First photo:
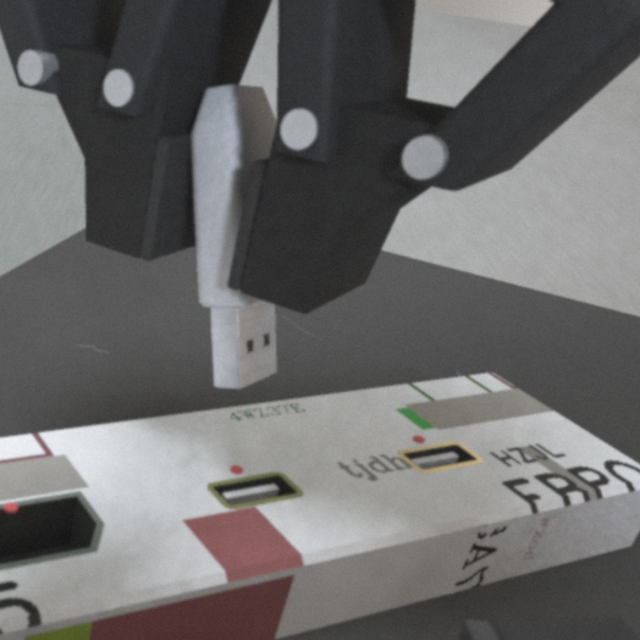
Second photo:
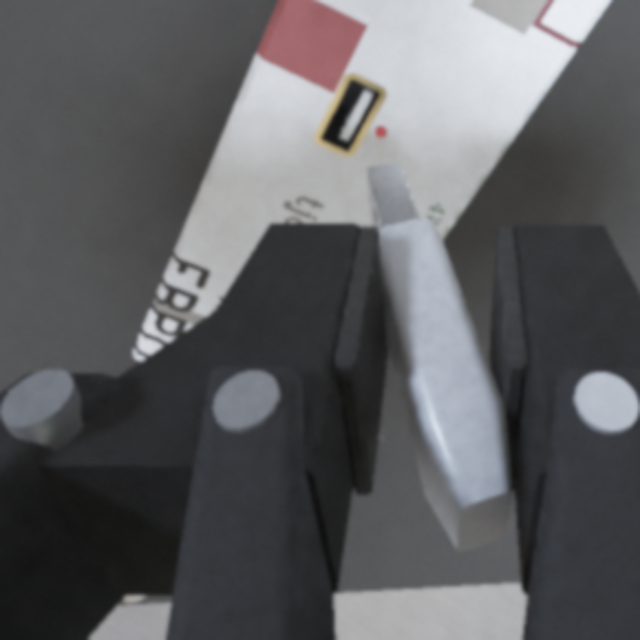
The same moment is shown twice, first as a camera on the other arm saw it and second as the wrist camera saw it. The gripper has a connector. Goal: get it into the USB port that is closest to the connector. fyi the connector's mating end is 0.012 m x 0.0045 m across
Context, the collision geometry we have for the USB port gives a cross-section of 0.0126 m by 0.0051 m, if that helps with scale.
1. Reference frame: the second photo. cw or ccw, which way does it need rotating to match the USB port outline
cw
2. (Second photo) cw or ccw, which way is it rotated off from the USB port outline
ccw
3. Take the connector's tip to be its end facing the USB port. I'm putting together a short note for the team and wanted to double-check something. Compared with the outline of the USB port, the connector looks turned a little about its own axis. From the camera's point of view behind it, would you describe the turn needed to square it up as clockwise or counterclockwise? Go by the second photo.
Clockwise
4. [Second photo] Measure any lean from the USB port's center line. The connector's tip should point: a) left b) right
b
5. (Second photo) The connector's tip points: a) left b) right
a
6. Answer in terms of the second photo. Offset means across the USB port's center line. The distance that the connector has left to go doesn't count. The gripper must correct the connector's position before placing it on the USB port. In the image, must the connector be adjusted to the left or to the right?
To the left
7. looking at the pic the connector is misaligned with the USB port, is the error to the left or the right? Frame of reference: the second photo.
to the right
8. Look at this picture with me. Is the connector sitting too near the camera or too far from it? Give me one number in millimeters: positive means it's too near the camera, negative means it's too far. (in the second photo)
-1.5 mm
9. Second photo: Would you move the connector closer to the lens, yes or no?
Yes
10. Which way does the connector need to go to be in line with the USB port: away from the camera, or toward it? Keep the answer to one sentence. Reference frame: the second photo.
It needs to go toward the camera.
